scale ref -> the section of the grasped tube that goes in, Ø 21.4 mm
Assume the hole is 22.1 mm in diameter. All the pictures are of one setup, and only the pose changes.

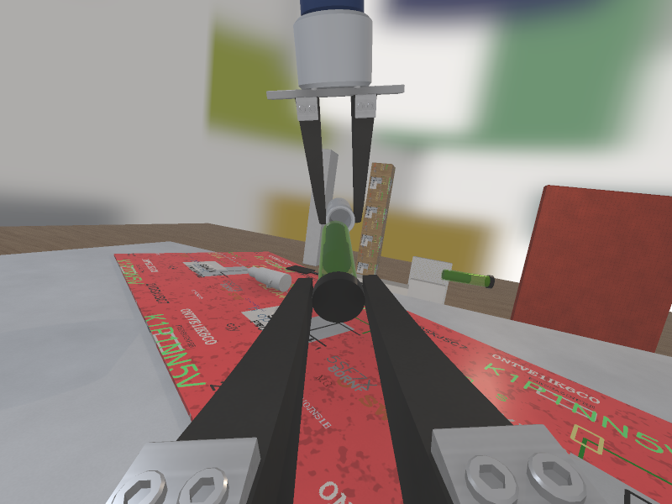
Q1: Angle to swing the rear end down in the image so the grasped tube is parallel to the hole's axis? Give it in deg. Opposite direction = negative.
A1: -7

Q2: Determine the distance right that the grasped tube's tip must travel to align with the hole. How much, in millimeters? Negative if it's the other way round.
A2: 5.6
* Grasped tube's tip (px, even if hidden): [335, 233]
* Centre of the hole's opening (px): [340, 220]
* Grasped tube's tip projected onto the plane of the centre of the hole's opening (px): [334, 217]
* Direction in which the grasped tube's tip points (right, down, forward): [-0.02, -0.42, 0.91]

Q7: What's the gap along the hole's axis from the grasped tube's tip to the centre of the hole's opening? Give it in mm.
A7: Can't tell exactly when looking along the axis: roughly 50 to 79 mm. A side view would help.

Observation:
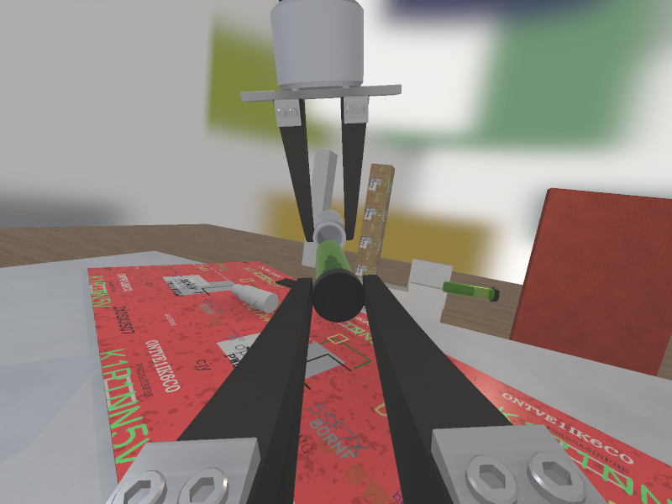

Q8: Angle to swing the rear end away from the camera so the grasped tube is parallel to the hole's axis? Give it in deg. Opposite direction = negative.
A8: 4

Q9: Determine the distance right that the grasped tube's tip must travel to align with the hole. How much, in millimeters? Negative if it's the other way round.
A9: -0.2
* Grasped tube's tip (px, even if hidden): [329, 252]
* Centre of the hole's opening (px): [329, 238]
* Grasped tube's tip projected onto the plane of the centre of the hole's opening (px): [329, 243]
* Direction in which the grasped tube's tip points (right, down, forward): [-0.07, -0.24, 0.97]

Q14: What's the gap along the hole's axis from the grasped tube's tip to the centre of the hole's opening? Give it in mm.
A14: Can't tell exactly when looking along the axis: roughly 15 to 40 mm. A side view would help.

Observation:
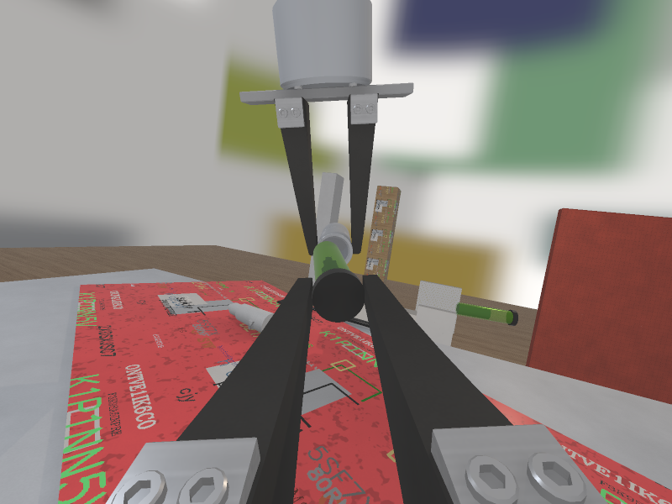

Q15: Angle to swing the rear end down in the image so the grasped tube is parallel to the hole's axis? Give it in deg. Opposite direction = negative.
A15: 0

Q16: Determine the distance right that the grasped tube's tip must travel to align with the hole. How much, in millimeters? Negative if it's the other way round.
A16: 6.3
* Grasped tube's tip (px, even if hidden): [326, 254]
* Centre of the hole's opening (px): [334, 251]
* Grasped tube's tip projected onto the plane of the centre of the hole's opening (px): [326, 253]
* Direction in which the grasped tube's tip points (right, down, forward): [-0.10, -0.22, 0.97]

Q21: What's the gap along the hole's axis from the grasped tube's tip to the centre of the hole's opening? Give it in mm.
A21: Can't tell exactly when looking along the axis: roughly 0 to 14 mm. A side view would help.

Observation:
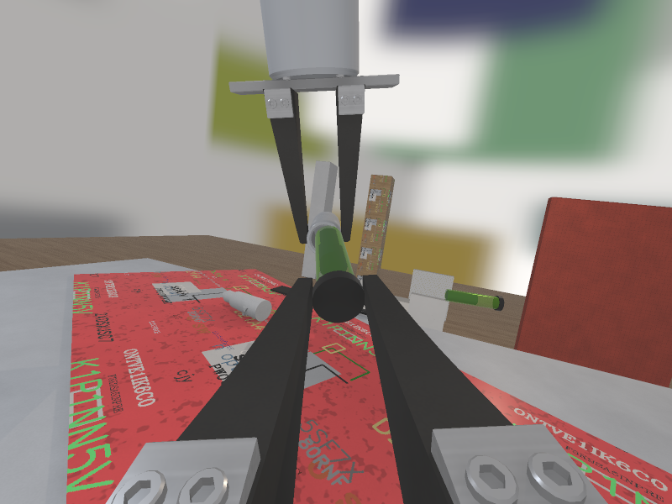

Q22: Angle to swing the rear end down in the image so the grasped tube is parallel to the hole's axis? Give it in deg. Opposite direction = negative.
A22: -7

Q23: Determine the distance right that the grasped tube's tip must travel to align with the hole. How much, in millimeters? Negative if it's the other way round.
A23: -3.7
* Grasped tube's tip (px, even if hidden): [328, 238]
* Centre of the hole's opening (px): [324, 239]
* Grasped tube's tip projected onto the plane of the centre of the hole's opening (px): [328, 235]
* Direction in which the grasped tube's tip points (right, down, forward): [-0.08, -0.38, 0.92]

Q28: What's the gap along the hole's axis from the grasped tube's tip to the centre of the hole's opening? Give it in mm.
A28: Can't tell exactly when looking along the axis: roughly 1 to 25 mm. A side view would help.

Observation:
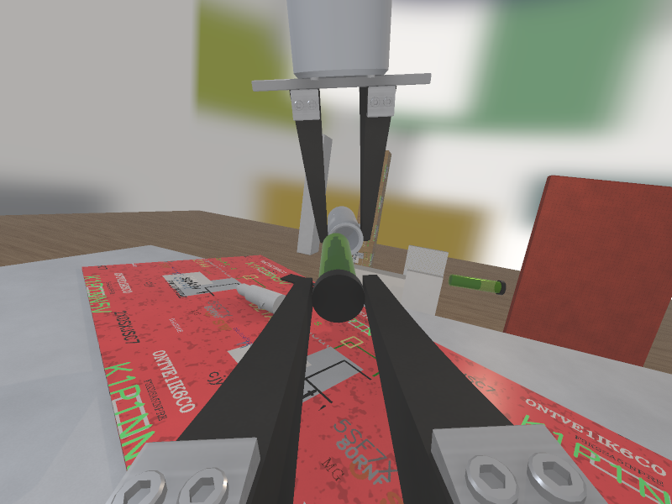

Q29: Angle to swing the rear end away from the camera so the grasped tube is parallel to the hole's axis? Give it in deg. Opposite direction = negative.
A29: 3

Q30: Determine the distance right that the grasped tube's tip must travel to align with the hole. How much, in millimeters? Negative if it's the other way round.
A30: 8.6
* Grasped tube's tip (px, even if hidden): [335, 245]
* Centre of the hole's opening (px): [345, 240]
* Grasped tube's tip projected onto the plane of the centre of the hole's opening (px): [335, 241]
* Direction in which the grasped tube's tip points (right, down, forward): [-0.01, -0.30, 0.95]

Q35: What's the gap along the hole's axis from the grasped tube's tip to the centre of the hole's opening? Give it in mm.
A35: Can't tell exactly from this far: roughly 0 to 24 mm. A closer look would help.

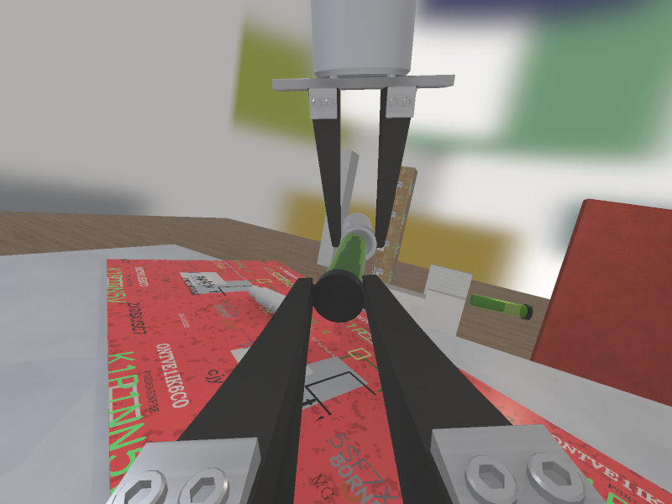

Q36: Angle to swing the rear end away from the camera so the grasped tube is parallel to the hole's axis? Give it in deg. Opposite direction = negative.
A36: 0

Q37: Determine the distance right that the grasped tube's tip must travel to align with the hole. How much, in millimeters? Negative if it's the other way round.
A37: 3.7
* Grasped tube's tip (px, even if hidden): [353, 246]
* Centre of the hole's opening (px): [358, 245]
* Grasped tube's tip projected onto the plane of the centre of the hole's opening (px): [353, 244]
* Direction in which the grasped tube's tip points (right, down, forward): [0.15, -0.30, 0.94]

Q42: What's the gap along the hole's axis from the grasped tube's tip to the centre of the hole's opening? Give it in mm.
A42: Can't tell exactly from this far: roughly 0 to 16 mm. A closer look would help.

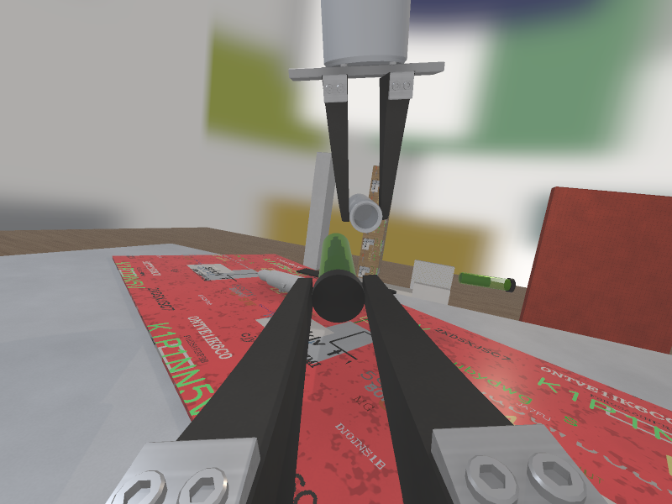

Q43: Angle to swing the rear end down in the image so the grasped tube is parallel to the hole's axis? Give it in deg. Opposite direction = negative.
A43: -1

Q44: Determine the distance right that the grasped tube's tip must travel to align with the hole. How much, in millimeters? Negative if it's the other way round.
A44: 27.9
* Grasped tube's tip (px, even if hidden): [335, 245]
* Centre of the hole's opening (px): [366, 217]
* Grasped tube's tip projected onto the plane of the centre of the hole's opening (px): [335, 235]
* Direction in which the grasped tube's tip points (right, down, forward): [-0.01, -0.30, 0.95]

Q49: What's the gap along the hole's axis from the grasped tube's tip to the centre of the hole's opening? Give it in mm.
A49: Can't tell exactly when looking along the axis: roughly 23 to 50 mm. A side view would help.

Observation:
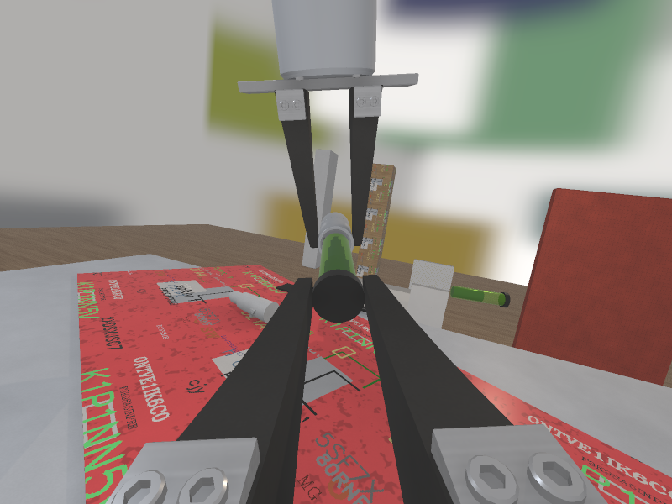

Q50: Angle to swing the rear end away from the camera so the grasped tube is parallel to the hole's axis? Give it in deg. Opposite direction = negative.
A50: 0

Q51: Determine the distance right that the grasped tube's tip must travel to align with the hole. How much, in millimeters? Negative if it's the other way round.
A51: 0.0
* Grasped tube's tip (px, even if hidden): [335, 245]
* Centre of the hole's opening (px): [335, 244]
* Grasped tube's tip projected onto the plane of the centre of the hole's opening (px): [335, 244]
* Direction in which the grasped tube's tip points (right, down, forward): [-0.01, -0.30, 0.95]

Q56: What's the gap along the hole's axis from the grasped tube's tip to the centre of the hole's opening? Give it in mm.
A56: Can't tell exactly from this far: roughly 0 to 17 mm. A closer look would help.
